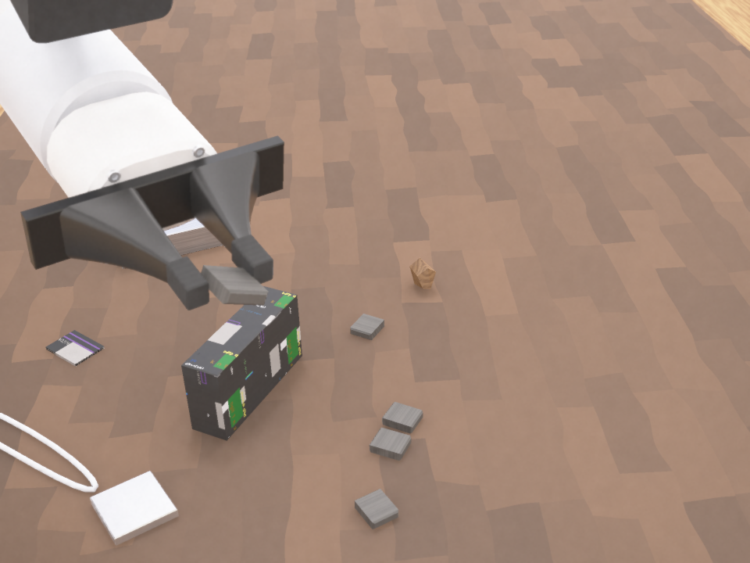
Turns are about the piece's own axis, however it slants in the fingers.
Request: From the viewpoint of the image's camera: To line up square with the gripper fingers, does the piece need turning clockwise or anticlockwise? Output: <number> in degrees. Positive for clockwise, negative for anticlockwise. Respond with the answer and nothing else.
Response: -25
